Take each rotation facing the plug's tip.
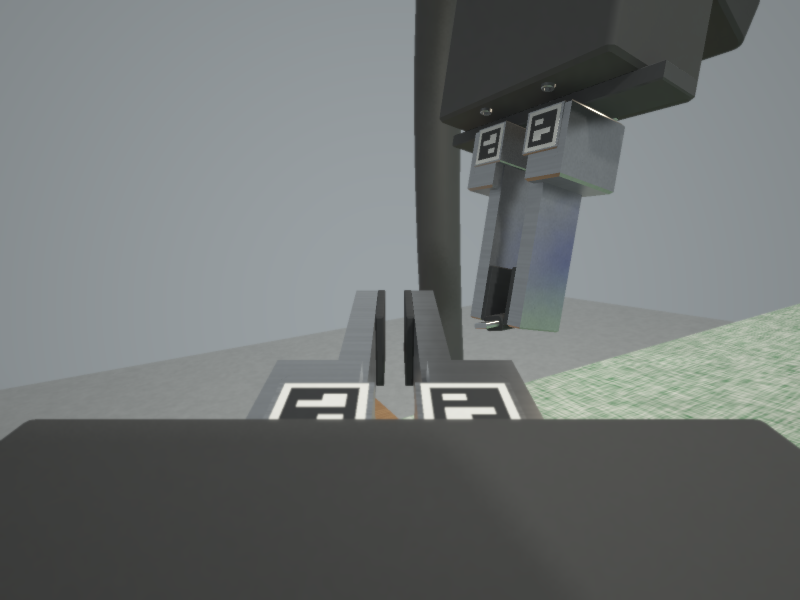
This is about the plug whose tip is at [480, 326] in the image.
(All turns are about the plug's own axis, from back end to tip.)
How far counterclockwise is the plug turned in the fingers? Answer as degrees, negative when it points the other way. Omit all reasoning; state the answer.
11
